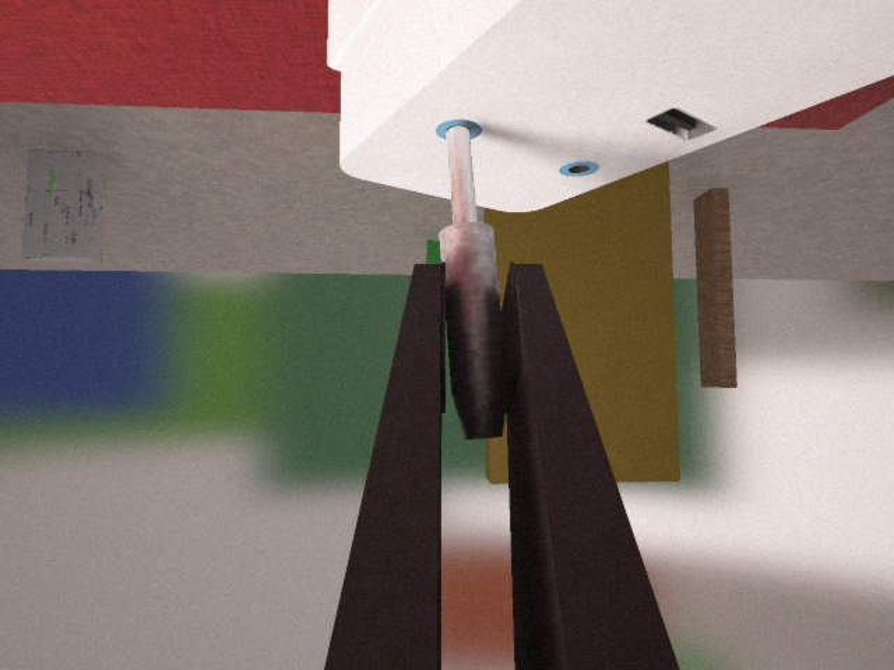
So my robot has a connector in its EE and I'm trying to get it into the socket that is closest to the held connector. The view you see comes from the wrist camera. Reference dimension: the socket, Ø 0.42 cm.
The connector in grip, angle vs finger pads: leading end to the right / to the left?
left
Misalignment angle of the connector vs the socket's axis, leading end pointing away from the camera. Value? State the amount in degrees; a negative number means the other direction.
+4
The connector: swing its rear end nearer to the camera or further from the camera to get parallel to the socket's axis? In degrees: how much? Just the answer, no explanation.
further, 4 degrees
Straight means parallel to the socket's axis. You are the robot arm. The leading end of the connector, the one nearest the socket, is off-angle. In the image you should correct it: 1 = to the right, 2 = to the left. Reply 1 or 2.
1
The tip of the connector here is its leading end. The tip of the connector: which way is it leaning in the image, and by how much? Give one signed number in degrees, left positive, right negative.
4°
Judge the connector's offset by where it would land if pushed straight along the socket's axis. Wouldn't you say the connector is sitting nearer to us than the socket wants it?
Yes
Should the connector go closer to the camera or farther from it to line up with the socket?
Farther
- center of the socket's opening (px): (458, 130)
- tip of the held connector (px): (457, 130)
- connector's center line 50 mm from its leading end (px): (483, 431)
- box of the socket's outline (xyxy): [446, 124, 470, 136]
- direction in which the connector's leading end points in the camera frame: [-0.08, -0.98, 0.16]
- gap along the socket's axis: 1 mm
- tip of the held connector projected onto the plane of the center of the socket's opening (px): (457, 122)
